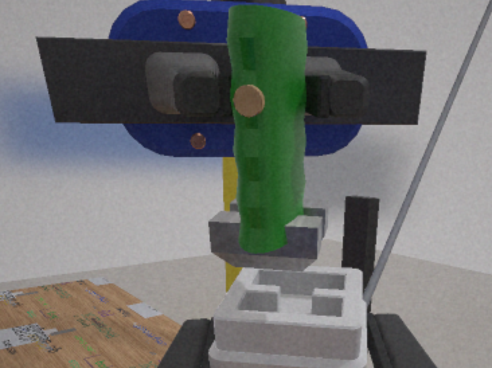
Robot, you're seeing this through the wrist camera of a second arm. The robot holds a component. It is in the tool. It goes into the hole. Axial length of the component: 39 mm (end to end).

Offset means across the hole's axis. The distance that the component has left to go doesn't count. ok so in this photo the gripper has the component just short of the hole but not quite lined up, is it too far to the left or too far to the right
too far to the left
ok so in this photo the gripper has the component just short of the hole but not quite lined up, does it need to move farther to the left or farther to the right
farther to the right
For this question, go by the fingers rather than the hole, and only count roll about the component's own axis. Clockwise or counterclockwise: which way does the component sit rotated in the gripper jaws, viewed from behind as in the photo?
Clockwise
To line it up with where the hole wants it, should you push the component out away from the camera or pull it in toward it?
Push out
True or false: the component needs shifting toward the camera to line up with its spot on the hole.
False
